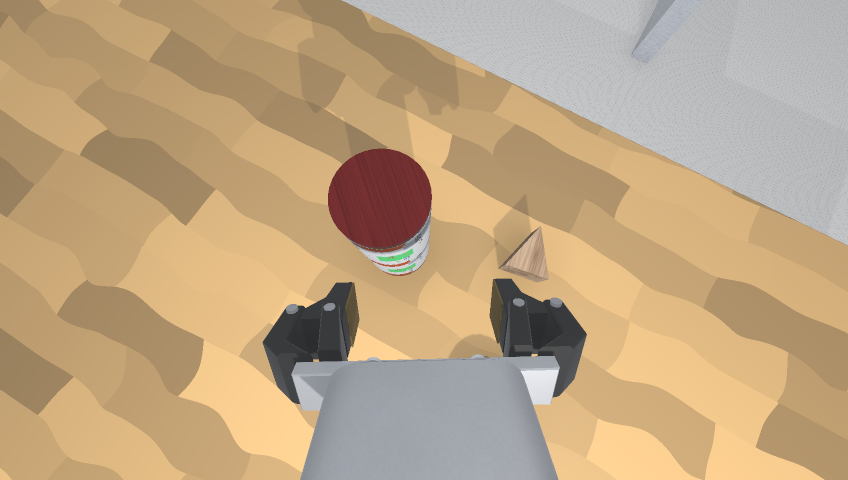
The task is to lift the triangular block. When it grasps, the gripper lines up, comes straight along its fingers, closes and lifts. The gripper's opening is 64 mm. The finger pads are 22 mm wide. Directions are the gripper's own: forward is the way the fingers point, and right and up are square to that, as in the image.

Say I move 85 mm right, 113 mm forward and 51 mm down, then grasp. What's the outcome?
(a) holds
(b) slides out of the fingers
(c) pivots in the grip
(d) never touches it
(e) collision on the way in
a

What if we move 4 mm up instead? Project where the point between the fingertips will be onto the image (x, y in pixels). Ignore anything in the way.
(423, 292)

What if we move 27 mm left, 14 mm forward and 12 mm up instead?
(368, 264)

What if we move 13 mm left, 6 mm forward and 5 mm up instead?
(395, 284)

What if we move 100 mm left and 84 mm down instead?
(259, 416)
